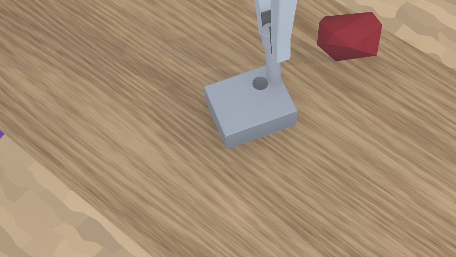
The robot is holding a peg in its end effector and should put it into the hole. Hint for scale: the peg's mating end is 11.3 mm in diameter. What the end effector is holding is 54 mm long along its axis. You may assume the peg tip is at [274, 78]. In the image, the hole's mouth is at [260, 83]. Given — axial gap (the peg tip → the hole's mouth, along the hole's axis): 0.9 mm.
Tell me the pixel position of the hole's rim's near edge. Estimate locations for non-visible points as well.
[260, 90]

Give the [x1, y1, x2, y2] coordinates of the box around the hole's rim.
[252, 76, 268, 90]

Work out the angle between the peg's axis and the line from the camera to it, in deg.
42

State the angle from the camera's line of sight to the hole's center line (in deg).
32

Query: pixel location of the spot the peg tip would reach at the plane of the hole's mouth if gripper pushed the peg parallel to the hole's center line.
[274, 78]

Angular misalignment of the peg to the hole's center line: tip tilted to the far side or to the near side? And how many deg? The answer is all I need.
9° to the near side

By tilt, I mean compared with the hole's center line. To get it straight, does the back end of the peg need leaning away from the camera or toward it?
Toward the camera

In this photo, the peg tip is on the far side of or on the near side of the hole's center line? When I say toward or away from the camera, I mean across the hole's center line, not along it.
far side
